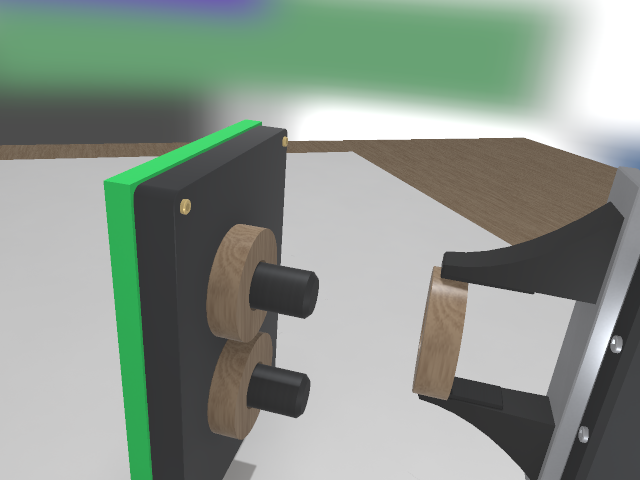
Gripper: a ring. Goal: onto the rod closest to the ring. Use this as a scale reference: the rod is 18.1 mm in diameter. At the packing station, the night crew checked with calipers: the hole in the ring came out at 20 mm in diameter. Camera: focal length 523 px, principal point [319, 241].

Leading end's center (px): [422, 328]
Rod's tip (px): [314, 296]
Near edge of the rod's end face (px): [310, 295]
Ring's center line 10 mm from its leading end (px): [451, 333]
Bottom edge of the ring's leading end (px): [411, 391]
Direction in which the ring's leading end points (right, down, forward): [-0.97, -0.17, 0.20]
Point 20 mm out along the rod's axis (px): [366, 306]
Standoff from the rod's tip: 41.2 mm
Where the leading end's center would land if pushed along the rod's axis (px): [309, 305]
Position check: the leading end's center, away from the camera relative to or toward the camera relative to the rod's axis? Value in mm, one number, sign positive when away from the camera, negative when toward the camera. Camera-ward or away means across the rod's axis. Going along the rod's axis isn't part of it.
-5.7
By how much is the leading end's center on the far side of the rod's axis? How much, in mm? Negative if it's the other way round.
-5.7
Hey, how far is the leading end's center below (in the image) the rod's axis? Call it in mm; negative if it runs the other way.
+3.8
